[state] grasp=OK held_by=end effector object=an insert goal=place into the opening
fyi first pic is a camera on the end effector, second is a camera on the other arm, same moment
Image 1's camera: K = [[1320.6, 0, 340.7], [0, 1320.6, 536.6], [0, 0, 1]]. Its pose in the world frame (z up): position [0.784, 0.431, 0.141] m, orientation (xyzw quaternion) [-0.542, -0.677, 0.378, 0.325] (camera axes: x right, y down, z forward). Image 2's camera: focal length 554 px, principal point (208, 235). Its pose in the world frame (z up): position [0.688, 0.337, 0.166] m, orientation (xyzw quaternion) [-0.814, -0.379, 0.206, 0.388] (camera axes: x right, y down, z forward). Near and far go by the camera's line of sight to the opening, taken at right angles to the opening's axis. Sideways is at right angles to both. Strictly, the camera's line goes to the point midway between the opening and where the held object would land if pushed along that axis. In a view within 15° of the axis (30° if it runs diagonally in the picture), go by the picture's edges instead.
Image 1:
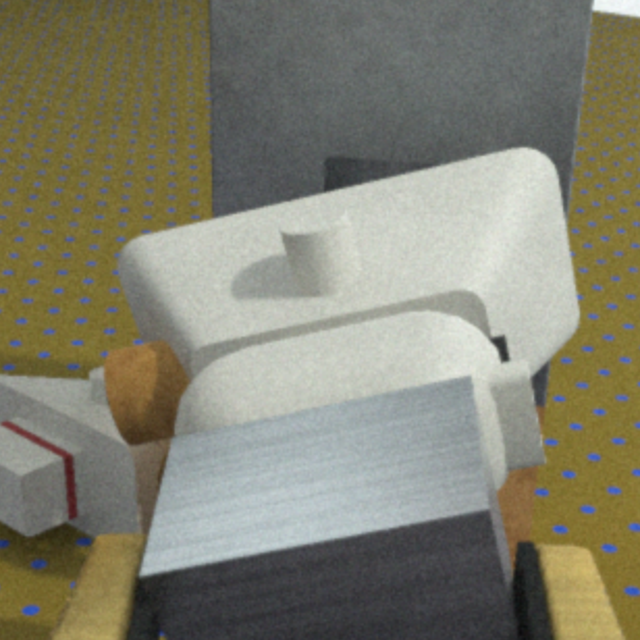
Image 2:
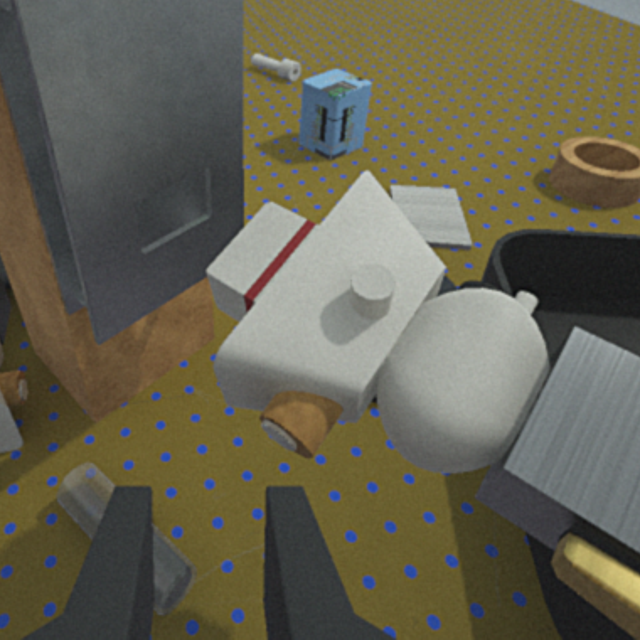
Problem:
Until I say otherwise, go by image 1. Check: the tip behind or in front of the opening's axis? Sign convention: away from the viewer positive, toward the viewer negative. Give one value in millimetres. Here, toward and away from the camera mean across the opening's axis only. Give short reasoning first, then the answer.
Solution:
Image 1: tip at (351, 244), opening at (400, 215)
Image 2: tip at (241, 253), opening at (176, 210)
Let g be the gap along the axis, d the offset away from image 1's camera, and s the offset to the right in image 1
s ≈ -4.6 mm
In image 1 it looks 5.9 mm out along the axis: 0.3 g + 0.95 d + 0.04 s = 5.9
In image 2 it looks 17.2 mm out along the axis: 0.75 g + 0.33 d + 0.58 s = 17.2
Solving: g = 27.5 mm, d = -2.3 mm
Final answer: -2.3

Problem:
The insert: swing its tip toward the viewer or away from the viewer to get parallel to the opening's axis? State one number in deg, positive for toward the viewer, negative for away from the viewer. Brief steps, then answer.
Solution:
Tip at (351, 244)
50 mm back along its center line: (346, 438)
If it were straight, that would be at (278, 398)
The difference has a component of 12.8 px away from the viewer
At about 8.97 px/mm, that's 12.8 / 8.97 = 1.4 mm
Its rear end leans asin(1.4 / 50) = 2° that way, so its tip points toward the viewer
Final answer: -2

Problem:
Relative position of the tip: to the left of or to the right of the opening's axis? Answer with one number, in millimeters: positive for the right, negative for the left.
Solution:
-4.6

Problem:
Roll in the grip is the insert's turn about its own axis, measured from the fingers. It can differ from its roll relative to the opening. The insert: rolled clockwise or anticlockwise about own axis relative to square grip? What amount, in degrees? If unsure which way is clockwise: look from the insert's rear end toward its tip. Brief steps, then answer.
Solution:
Across its tip, its midline runs from (273, 262) to (430, 226)
Square in the fingers, that would run from (270, 242) to (432, 247)
So it's rolled about 15° anticlockwise
Final answer: Anticlockwise, 15°

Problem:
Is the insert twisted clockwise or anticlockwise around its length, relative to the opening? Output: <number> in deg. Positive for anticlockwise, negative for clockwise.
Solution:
15

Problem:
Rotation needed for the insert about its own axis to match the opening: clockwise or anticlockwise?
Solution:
Clockwise

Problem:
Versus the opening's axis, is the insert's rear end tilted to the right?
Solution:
Yes

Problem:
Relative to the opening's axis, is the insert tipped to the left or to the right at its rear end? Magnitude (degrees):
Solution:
Right, 9°
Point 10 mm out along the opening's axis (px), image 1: (392, 235)
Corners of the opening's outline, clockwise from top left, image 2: (134, 203), (209, 165), (211, 216), (142, 255)
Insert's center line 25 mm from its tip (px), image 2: (340, 310)
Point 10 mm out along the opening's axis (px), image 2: (201, 226)
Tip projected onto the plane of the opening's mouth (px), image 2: (164, 203)
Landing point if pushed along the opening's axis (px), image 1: (378, 189)
